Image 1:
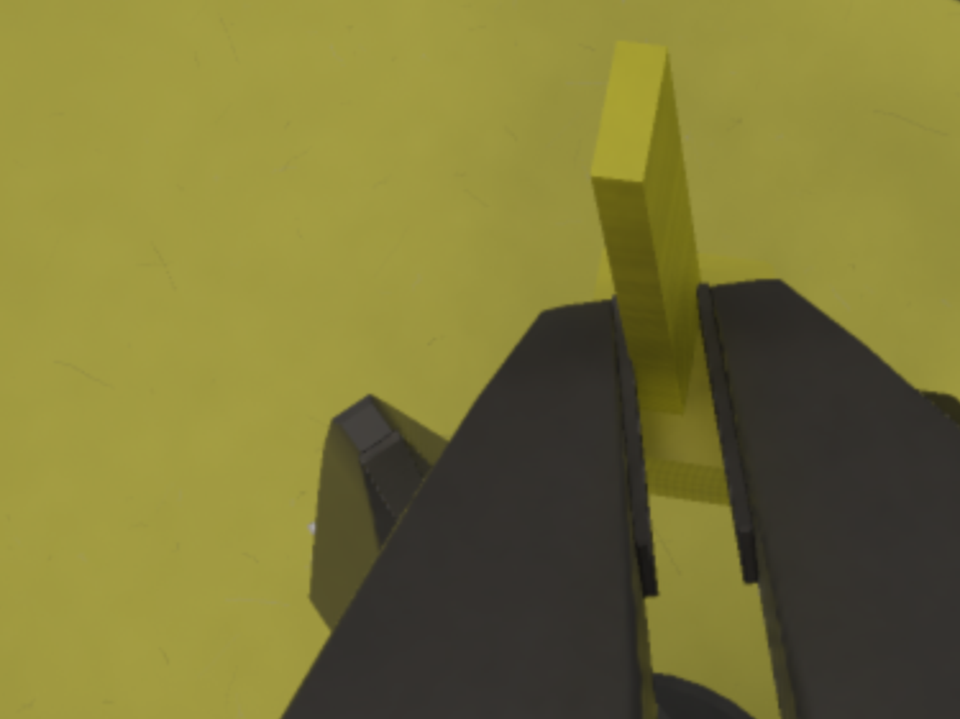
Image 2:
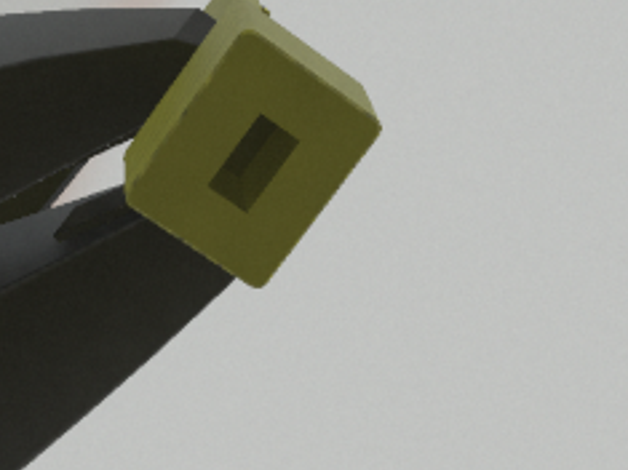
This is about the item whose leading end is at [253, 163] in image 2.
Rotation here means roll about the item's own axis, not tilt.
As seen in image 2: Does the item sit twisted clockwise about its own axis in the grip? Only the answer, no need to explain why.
No
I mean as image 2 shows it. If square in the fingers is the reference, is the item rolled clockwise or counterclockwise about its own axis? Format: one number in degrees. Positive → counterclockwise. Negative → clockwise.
17
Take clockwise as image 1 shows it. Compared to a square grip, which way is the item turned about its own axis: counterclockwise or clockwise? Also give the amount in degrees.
17° clockwise
